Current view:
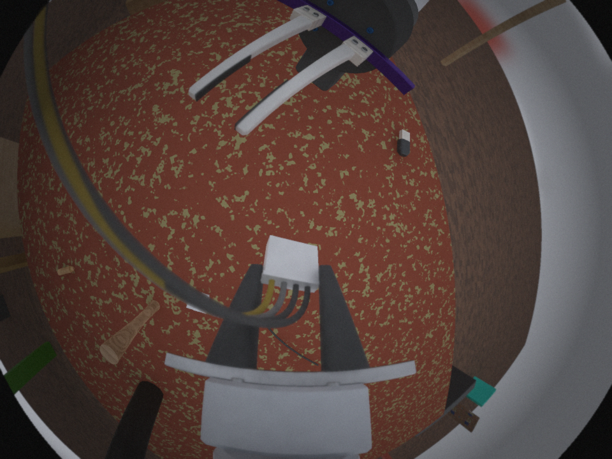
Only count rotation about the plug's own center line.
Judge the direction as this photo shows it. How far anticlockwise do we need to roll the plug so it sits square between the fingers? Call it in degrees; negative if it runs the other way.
20
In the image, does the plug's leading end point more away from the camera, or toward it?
Away
